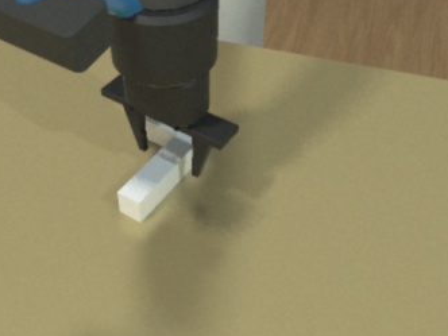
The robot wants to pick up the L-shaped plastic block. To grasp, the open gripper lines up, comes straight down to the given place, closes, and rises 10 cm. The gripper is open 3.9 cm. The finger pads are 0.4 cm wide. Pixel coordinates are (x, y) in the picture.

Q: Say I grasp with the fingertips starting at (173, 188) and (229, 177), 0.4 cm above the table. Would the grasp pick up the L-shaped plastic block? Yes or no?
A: No
